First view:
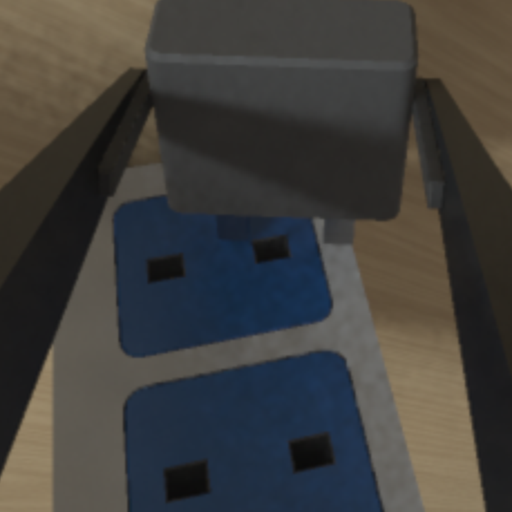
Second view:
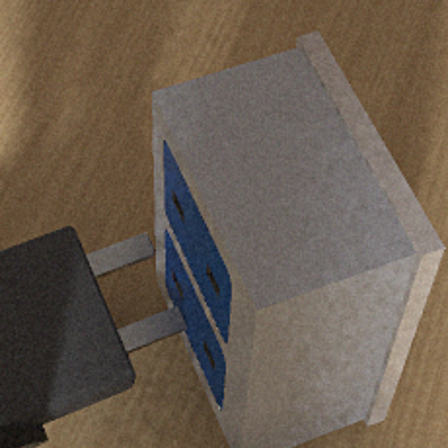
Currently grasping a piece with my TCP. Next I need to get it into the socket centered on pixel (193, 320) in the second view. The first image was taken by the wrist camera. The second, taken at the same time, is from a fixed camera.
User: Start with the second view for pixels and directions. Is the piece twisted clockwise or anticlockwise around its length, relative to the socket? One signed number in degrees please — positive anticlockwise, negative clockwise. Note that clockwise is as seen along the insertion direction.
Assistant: -14.8

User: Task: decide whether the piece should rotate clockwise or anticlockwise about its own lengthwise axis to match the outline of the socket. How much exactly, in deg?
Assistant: 14.8° anticlockwise
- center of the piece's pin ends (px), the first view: (286, 234)
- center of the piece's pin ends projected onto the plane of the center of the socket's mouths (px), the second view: (173, 278)

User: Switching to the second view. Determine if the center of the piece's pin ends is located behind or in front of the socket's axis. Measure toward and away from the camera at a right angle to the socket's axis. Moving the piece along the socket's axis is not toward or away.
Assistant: behind

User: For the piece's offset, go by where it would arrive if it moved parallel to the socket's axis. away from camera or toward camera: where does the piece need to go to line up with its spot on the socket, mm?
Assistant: toward camera, 7.9 mm
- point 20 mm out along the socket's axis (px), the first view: (217, 203)

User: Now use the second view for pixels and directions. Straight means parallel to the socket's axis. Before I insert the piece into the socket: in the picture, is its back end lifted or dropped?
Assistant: Dropped

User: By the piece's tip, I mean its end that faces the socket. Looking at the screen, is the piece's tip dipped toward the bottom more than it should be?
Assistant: No
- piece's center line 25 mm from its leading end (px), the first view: (285, 163)
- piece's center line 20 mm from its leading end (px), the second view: (97, 307)
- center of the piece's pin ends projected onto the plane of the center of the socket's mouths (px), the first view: (285, 239)

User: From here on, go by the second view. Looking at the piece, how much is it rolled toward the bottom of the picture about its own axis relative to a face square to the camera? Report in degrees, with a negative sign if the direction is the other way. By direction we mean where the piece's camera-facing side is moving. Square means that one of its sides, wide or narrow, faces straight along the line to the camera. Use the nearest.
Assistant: -12.6

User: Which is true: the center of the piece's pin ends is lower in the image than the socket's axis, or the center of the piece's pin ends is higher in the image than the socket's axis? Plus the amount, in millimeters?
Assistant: 12.2 mm higher

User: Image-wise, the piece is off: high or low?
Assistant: High
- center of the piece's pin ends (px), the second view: (167, 280)
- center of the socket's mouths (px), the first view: (219, 258)
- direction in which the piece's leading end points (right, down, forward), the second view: [0.90, -0.35, 0.25]

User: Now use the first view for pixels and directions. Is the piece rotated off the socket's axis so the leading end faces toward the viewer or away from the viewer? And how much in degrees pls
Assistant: 0.8° toward
